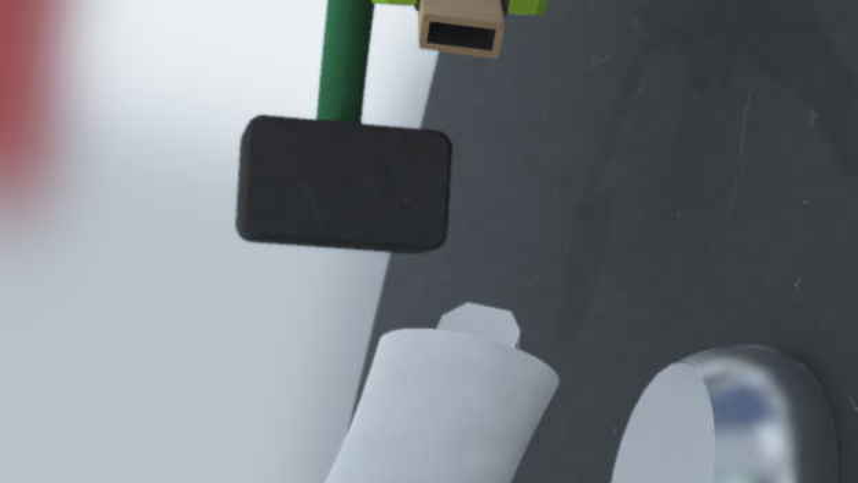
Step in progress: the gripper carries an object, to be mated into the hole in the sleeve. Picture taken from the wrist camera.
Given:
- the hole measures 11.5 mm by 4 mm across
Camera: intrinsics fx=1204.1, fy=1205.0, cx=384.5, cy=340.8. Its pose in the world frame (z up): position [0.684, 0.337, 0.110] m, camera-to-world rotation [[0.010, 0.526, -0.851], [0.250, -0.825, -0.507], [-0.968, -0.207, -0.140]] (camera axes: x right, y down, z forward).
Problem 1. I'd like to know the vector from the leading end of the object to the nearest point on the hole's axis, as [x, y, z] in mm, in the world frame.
[0.7, 6.7, 3.0]
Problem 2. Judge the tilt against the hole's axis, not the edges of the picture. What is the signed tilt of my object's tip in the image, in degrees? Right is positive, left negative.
17°
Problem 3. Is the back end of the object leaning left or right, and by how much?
Left, 17°
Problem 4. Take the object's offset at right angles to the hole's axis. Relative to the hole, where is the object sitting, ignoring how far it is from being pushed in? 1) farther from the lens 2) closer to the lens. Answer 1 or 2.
1
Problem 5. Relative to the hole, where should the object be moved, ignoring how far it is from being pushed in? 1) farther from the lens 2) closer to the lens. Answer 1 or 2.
2
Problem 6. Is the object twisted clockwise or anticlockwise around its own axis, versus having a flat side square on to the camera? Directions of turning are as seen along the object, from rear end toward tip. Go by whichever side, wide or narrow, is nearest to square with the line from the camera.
Anticlockwise
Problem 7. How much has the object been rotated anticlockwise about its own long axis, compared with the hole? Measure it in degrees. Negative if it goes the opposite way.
6
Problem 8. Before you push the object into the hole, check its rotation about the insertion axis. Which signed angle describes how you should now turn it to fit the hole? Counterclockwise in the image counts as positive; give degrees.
-6°
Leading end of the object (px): (488, 311)
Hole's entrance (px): (461, 36)
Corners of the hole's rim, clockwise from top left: (429, 21), (496, 29), (492, 51), (426, 42)
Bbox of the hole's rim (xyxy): [426, 21, 496, 51]
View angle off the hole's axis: 24°
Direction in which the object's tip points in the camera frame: [0.31, -0.60, 0.74]
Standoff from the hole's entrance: 69.7 mm
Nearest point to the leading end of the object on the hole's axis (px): (482, 264)
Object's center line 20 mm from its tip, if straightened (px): (498, 413)
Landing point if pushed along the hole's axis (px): (466, 75)
